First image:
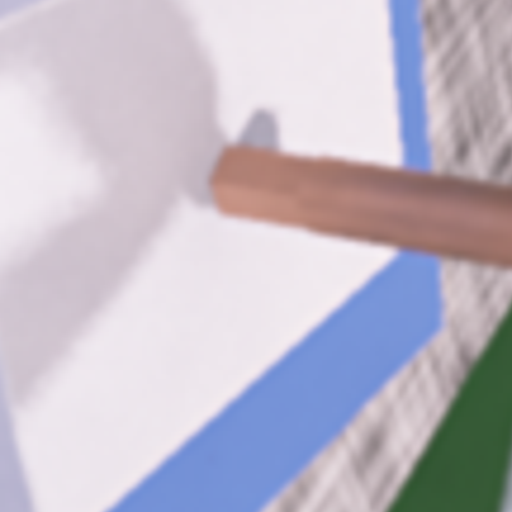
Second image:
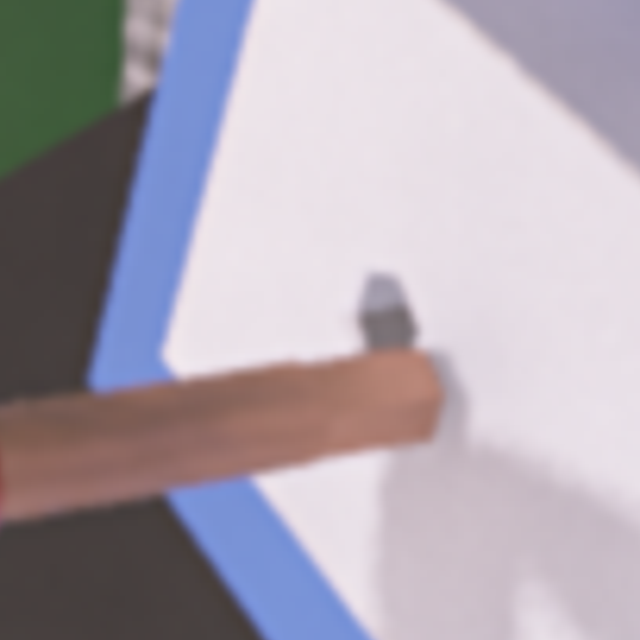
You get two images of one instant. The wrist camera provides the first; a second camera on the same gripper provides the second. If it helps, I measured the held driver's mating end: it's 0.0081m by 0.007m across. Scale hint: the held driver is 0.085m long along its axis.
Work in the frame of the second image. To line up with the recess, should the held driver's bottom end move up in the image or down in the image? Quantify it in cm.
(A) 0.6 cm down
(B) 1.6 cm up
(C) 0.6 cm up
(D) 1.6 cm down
C
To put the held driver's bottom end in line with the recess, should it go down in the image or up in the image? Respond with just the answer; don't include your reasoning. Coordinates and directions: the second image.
up
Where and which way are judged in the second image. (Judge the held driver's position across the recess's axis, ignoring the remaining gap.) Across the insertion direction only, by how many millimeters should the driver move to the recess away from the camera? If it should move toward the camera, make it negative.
+6 mm
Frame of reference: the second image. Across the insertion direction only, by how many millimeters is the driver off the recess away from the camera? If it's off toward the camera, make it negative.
-6 mm
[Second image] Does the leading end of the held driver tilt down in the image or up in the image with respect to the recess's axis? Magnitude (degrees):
down, 1 degree
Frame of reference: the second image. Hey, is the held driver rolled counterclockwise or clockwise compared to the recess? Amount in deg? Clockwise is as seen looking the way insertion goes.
counterclockwise, 7 degrees
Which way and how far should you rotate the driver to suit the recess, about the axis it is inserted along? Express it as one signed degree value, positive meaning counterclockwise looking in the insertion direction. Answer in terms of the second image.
-7°
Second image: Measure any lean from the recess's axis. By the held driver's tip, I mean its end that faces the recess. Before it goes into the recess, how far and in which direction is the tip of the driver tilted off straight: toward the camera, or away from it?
2° toward the camera
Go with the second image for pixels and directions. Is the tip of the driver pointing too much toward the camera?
Yes
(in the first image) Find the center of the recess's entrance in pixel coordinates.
(264, 146)
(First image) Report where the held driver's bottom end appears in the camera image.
(229, 179)
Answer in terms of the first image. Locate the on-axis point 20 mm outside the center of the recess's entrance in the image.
(435, 179)
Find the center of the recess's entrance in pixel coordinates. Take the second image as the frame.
(378, 322)
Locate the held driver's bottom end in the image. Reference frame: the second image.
(418, 392)
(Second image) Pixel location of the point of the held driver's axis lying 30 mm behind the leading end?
(50, 455)
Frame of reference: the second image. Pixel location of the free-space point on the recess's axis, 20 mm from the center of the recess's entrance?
(149, 364)
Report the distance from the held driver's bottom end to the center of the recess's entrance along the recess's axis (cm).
0.1 cm
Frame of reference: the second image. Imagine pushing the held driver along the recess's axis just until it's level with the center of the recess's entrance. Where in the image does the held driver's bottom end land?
(434, 389)
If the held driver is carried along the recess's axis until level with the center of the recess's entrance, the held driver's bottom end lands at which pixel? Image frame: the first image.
(217, 176)
